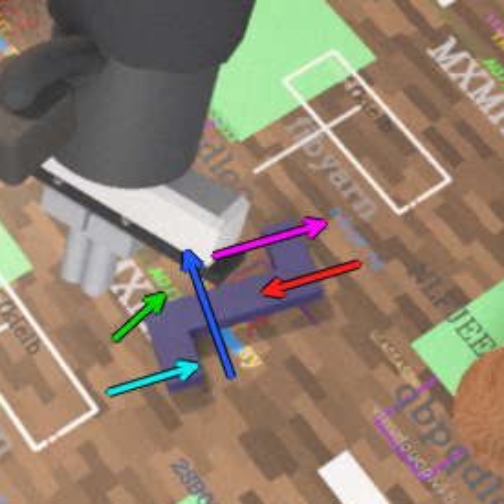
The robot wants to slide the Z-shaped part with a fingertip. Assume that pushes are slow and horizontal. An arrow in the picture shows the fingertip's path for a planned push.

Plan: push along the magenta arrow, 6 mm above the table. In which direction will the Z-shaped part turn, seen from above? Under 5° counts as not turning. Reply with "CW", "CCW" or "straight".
CW
